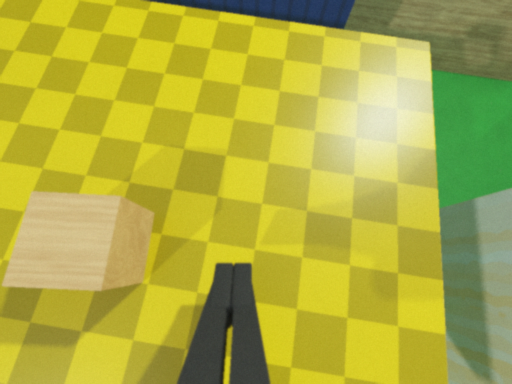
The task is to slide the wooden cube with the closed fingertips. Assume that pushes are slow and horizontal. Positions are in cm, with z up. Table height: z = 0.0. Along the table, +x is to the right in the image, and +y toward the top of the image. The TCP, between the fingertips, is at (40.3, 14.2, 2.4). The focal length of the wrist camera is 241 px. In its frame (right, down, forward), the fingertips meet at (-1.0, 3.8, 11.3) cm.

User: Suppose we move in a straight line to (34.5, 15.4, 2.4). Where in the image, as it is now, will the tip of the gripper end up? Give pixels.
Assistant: (111, 245)

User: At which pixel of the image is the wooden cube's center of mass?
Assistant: (93, 242)

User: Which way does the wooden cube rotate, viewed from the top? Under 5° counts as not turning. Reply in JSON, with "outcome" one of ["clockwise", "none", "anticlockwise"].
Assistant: {"outcome": "none"}
